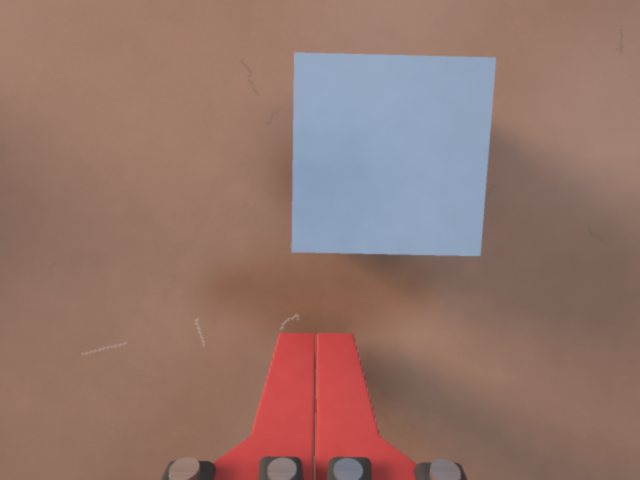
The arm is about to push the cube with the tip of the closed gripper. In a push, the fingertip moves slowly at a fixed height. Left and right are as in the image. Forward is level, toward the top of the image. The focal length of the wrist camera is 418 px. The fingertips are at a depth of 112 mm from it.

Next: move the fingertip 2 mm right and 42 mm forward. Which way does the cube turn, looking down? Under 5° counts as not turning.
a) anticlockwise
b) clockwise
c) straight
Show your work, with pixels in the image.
The push goes from [316, 349] to [324, 193].
In the image, it goes mostly up.
The center of mass is at [376, 161]. Projected to the push's height, it's at [370, 163].
The push's line passes left of the center of mass.
Pushing up, left of the center of mass, turns it clockwise.
Answer: b
